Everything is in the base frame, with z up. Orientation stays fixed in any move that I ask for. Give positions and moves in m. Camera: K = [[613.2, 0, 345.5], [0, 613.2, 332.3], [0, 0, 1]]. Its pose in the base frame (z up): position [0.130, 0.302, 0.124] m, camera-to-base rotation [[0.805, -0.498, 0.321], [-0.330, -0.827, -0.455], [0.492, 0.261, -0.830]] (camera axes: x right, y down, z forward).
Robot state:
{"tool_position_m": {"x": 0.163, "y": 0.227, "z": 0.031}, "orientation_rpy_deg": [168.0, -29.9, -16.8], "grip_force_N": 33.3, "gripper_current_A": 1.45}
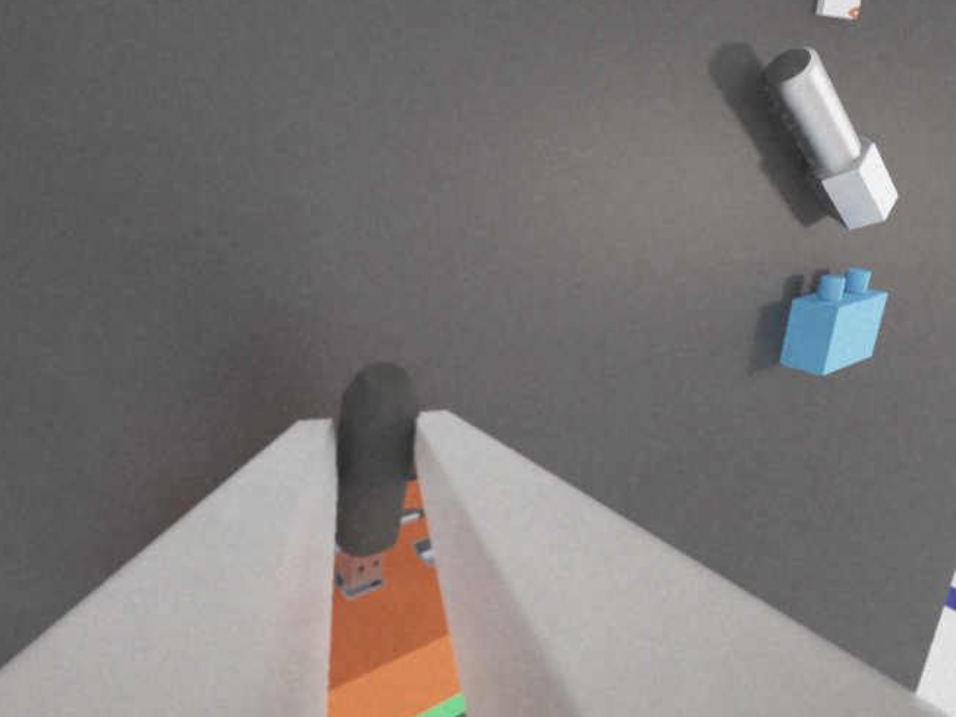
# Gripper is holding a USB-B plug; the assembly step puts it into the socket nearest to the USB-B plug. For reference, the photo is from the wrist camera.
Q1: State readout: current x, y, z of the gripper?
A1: {"x": 0.163, "y": 0.227, "z": 0.031}
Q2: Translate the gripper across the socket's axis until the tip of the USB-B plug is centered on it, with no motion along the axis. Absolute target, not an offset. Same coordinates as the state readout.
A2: {"x": 0.163, "y": 0.227, "z": 0.031}
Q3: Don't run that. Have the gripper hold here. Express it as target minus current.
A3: {"x": 0.000, "y": 0.000, "z": 0.000}
